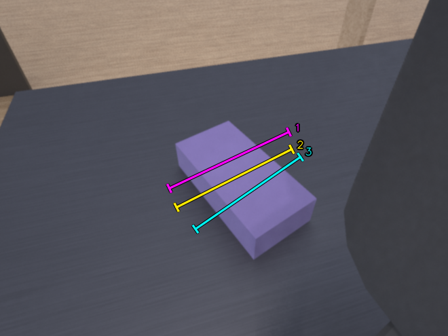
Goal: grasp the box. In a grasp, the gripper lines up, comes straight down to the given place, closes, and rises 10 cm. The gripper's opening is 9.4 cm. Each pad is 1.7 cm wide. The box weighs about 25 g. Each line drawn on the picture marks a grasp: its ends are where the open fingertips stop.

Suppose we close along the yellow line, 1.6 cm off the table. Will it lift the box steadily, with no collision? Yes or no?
Yes
